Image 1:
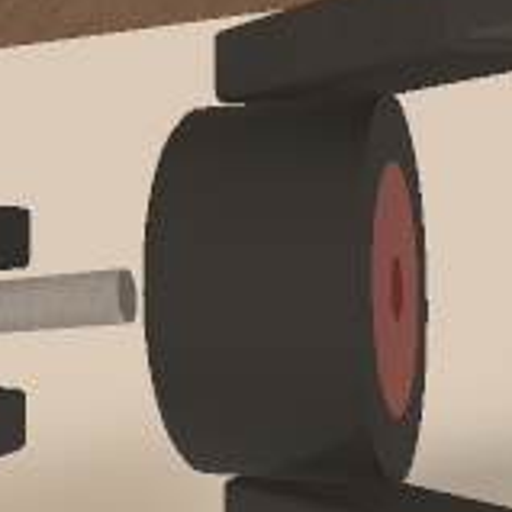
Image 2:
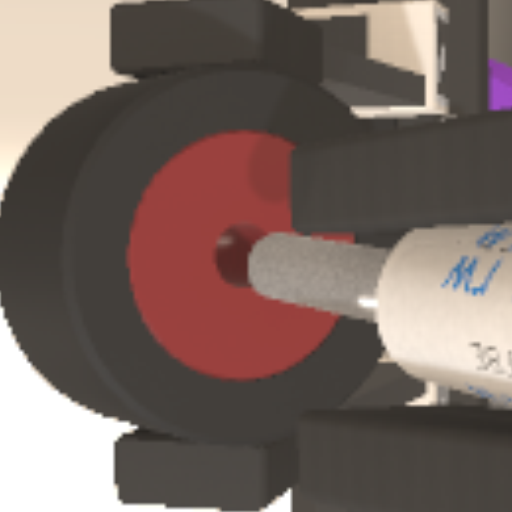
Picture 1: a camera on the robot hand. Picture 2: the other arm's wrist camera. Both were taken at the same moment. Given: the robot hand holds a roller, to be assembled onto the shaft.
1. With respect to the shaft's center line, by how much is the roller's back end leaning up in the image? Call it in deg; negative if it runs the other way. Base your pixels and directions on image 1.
-5
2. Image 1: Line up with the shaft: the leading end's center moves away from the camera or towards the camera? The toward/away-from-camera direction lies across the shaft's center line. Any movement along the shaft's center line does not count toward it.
Away
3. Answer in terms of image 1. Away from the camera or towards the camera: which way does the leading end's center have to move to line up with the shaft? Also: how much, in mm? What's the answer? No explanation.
Away, 1.6 mm
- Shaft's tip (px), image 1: x=127, y=295
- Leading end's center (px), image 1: x=201, y=289
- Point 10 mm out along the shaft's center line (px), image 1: x=218, y=288
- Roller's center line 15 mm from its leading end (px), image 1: x=352, y=288
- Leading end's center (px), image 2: x=244, y=255
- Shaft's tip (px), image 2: x=277, y=265
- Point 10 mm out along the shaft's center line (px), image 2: x=223, y=255
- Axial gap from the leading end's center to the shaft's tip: 8.6 mm
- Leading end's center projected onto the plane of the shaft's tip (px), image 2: x=292, y=264
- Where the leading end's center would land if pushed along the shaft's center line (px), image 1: x=122, y=296
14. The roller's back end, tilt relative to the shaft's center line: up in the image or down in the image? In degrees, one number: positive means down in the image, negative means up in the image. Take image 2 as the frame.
5
